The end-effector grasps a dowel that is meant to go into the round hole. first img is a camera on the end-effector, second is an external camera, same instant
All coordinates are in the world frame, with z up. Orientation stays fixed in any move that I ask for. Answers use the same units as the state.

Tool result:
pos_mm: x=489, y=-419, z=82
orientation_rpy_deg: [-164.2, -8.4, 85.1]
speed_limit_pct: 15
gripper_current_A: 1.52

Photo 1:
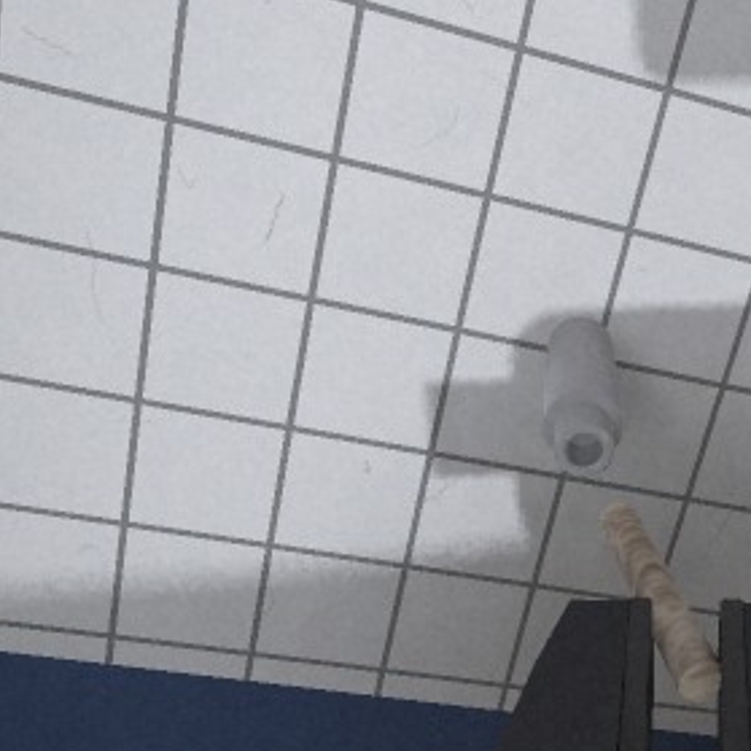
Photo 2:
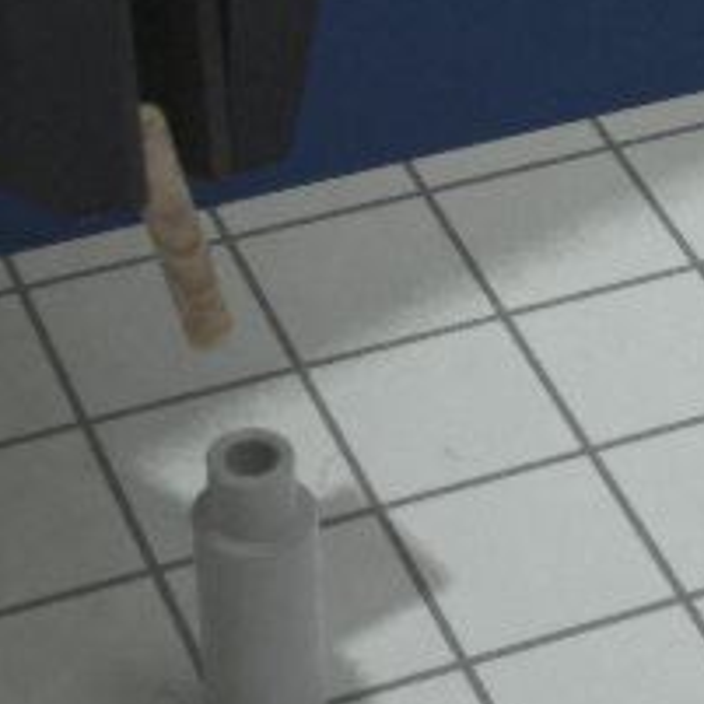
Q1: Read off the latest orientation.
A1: [-164.2, -8.4, 85.1]
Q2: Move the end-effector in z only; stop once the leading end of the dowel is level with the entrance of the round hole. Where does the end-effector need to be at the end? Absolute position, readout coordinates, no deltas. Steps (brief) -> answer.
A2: Now at x=489, y=-419, z=82
Move by x=0, y=0, z=-18
x: 489 + 0 = 489
y: -419 + 0 = -419
z: 82 - 18 = 64
Answer: x=489, y=-419, z=64
